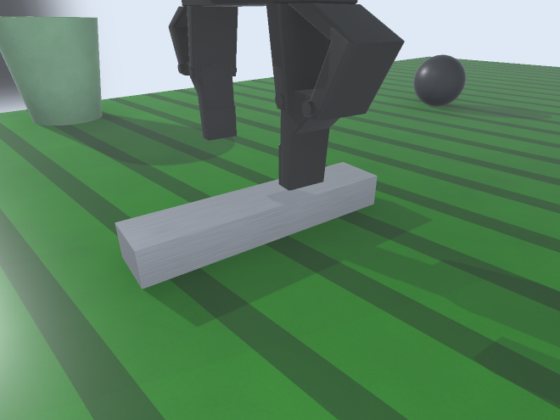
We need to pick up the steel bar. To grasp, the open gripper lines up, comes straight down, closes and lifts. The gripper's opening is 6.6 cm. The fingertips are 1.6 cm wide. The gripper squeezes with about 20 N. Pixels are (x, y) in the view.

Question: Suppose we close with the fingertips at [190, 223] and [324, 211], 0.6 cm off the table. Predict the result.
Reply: A finger hits the steel bar on the way in.
